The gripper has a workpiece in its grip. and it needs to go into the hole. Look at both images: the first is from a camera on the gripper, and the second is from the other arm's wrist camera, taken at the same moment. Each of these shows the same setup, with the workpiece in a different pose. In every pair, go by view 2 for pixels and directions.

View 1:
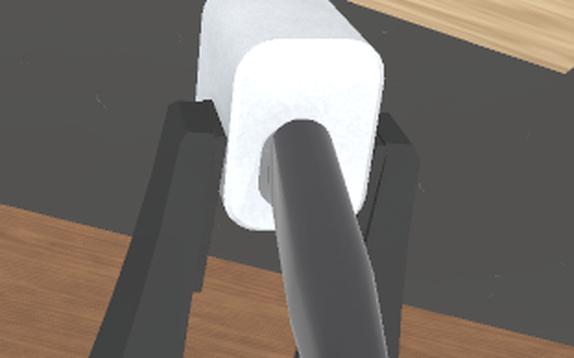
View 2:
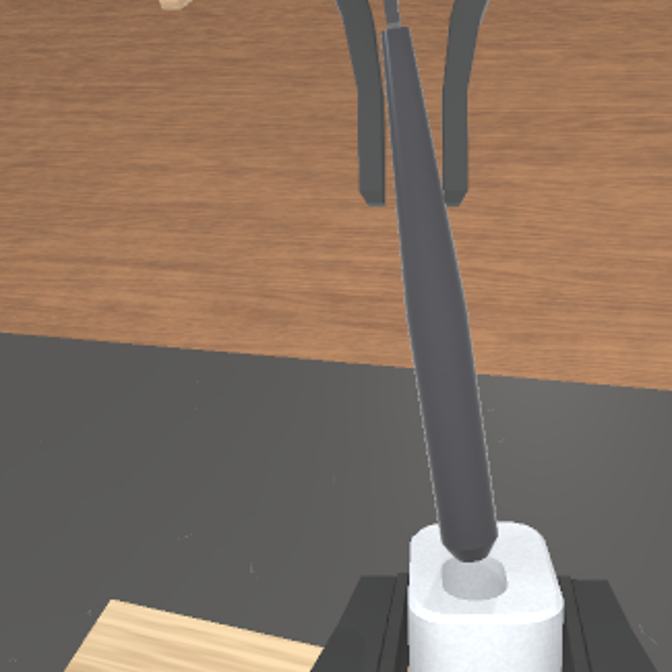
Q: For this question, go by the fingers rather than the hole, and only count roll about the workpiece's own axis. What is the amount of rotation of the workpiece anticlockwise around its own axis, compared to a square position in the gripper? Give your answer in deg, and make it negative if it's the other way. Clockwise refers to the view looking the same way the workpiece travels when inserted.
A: 0
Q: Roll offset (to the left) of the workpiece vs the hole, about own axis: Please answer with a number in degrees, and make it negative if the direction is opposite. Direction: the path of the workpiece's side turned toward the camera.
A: 0
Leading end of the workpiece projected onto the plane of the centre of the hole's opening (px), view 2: (471, 563)
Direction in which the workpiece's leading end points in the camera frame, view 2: [0.14, 0.97, 0.21]

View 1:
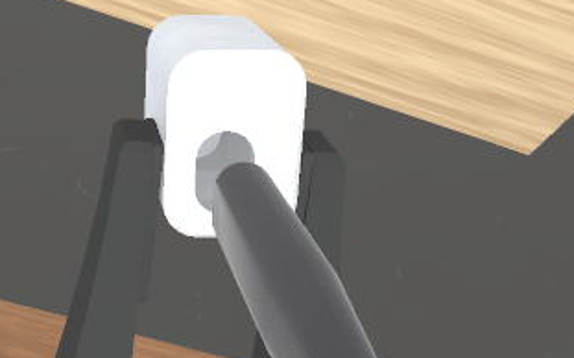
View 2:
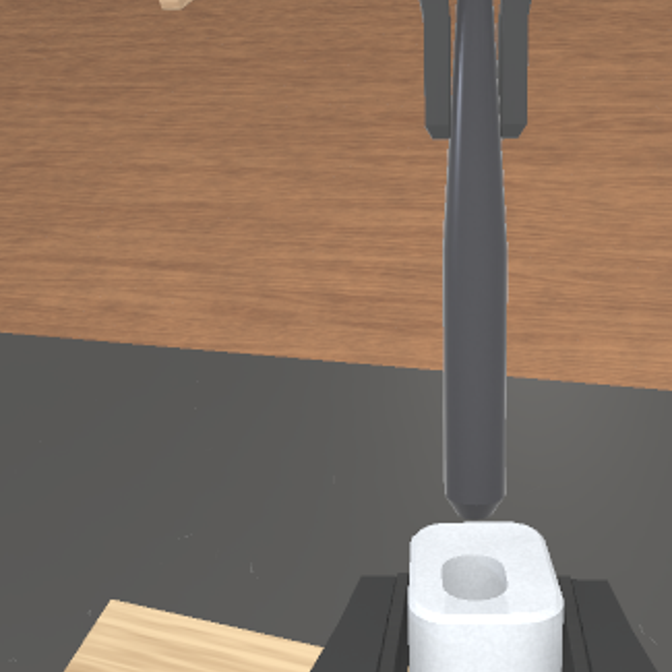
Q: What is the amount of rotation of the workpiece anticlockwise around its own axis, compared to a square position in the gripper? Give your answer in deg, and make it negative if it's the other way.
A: 0
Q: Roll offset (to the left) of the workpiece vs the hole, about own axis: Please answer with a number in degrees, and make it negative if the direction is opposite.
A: 0
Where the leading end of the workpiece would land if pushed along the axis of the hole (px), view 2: (473, 576)
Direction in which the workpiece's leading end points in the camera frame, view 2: [0.01, 0.98, 0.20]

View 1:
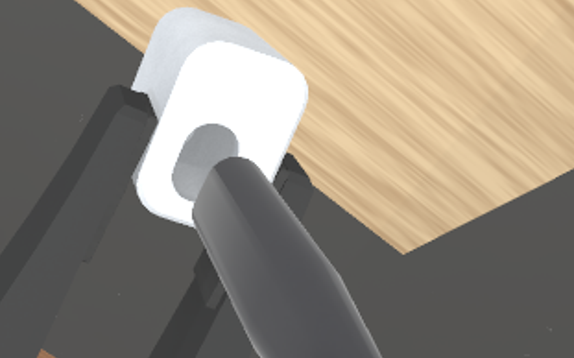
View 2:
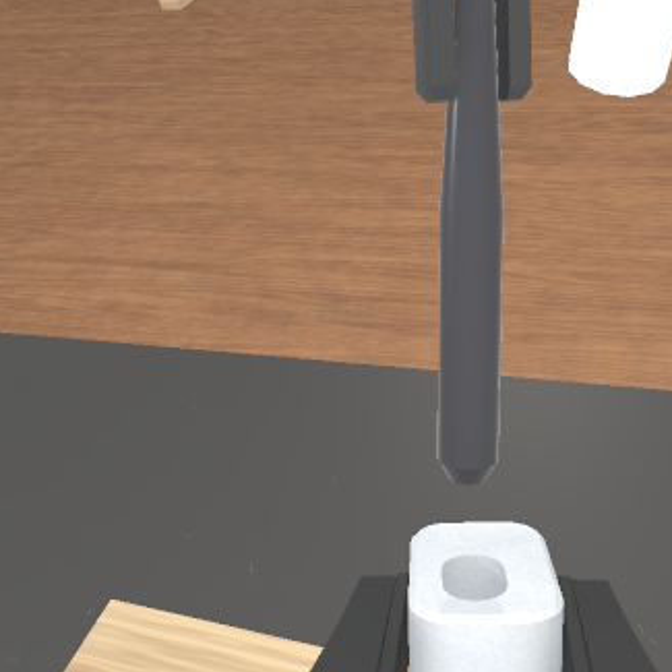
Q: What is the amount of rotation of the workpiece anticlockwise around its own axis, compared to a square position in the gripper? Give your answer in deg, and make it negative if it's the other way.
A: -22
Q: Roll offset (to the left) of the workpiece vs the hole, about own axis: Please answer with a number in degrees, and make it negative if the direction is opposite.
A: 3
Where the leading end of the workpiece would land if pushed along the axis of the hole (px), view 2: (467, 573)
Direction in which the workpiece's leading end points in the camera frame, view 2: [-0.01, 0.98, 0.20]

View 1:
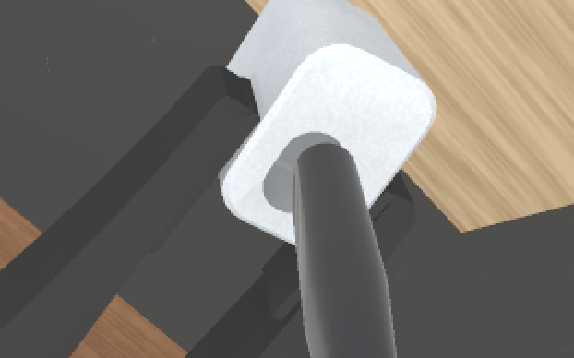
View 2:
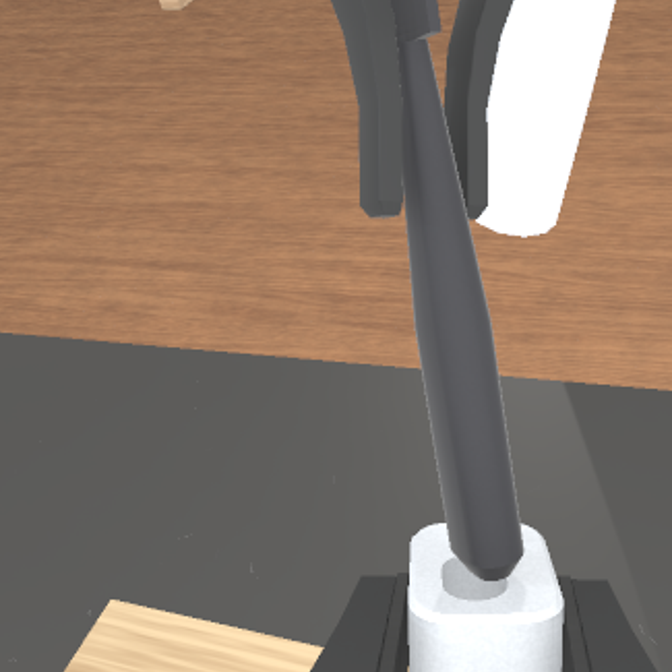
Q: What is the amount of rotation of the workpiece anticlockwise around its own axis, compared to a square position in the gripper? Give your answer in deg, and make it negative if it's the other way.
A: 0
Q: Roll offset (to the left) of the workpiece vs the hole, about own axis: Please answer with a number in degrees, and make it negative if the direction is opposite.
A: -27
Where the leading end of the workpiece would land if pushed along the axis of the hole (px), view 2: (489, 572)
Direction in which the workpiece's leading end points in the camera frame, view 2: [0.15, 0.97, 0.19]
